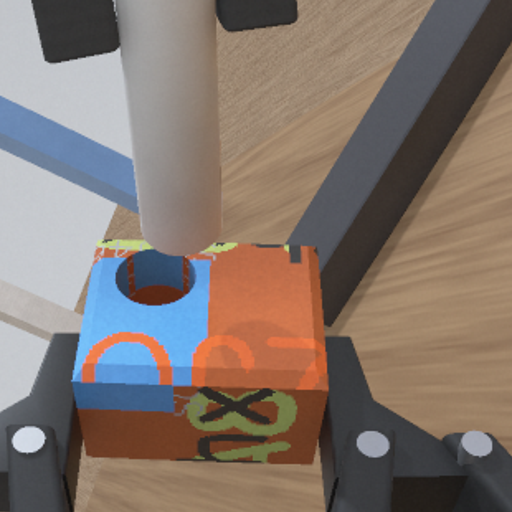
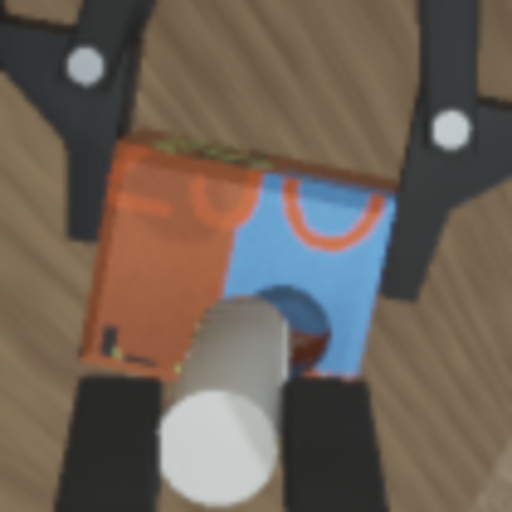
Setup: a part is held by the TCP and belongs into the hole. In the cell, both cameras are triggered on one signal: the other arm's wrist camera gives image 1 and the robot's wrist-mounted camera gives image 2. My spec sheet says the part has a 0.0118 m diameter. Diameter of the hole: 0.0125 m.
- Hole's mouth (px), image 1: (155, 276)
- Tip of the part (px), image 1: (182, 231)
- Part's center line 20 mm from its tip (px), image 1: (173, 115)
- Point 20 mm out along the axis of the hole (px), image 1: (151, 172)
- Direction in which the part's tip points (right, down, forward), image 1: [0.03, 0.64, 0.76]
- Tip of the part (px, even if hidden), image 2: (242, 339)
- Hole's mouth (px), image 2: (282, 332)
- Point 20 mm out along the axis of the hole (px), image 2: (268, 368)
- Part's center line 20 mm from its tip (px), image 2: (232, 382)
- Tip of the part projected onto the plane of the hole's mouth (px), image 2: (250, 323)
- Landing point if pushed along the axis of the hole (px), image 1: (182, 278)

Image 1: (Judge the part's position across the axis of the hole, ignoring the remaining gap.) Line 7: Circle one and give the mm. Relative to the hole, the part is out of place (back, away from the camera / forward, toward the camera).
Forward, toward the camera, 0.7 mm

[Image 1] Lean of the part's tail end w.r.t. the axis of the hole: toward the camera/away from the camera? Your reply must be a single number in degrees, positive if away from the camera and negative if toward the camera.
1.2

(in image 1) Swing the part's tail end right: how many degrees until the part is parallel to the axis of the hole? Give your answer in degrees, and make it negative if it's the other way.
2.8

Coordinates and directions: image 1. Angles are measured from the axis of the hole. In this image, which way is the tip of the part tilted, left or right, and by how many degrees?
Right, 2.8 degrees

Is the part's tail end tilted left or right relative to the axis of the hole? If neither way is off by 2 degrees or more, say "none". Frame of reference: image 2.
Right

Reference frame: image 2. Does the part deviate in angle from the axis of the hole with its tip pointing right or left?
Left
